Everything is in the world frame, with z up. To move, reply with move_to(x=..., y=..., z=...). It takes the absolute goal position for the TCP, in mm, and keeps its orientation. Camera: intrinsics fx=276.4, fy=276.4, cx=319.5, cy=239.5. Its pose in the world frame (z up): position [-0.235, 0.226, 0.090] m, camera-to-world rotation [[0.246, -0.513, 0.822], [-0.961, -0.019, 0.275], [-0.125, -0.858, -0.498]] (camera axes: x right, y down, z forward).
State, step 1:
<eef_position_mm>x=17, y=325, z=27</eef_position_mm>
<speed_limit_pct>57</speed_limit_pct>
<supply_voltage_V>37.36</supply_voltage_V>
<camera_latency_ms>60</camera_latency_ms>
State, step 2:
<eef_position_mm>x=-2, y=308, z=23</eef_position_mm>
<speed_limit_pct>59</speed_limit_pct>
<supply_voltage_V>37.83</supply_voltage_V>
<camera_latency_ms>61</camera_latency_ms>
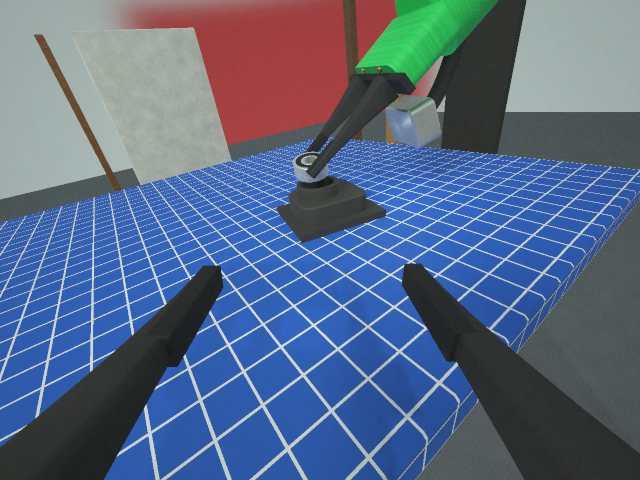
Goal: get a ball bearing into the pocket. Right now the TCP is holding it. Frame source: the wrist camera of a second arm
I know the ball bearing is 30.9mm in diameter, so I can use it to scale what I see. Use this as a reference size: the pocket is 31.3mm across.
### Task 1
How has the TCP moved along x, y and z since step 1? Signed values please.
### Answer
x=-19, y=-17, z=-4
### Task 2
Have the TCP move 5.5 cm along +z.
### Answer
move_to(x=-2, y=308, z=78)
